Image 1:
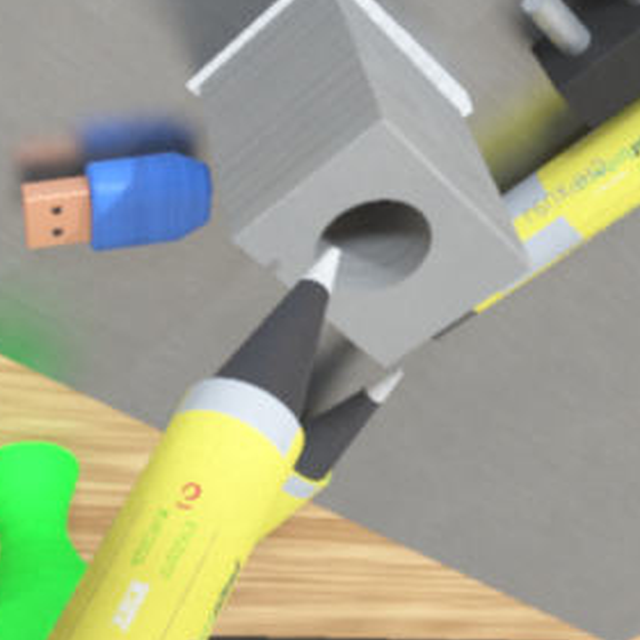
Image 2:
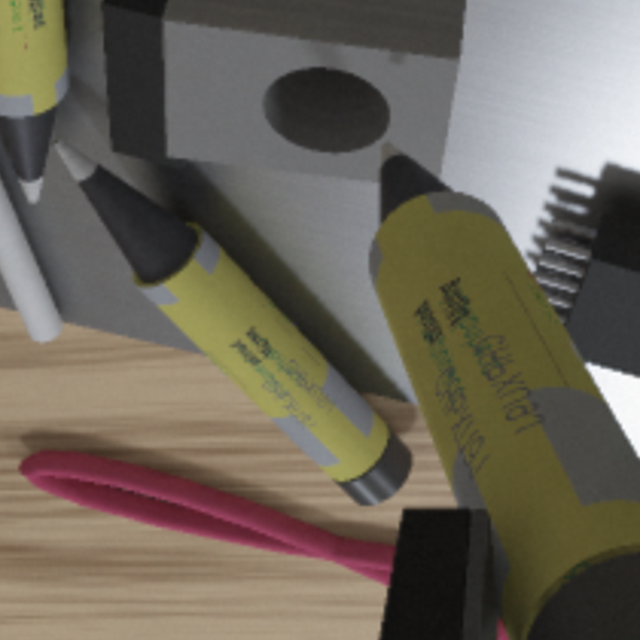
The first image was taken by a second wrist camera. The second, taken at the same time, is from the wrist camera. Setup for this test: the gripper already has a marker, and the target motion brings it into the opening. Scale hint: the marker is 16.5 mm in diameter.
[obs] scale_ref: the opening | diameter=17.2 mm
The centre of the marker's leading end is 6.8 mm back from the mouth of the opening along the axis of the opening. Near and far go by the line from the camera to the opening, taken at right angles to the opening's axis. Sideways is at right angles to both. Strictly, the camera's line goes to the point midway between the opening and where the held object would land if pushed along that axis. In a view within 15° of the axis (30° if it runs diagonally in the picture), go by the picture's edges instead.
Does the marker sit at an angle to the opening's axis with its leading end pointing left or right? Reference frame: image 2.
left
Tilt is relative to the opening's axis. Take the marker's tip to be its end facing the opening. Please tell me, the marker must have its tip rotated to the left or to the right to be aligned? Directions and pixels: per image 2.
To the right.
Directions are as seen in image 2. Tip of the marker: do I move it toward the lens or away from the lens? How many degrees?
Toward the lens, 28°
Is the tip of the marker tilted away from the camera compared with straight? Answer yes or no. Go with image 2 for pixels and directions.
yes
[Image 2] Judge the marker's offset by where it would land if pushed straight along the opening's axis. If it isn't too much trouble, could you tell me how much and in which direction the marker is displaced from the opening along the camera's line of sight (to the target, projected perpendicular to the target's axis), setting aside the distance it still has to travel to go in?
2.3 mm toward the camera
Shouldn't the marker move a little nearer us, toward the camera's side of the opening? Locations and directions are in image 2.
No
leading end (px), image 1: [333, 251]
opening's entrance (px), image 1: [372, 247]
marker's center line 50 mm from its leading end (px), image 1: [189, 522]
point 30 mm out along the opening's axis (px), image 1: [418, 384]
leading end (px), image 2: [387, 147]
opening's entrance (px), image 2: [326, 111]
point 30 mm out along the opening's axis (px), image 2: [295, 290]
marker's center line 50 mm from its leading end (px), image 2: [473, 326]
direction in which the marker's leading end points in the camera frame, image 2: [-0.32, -0.35, 0.88]
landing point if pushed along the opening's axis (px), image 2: [392, 110]
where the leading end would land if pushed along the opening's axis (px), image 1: [325, 223]
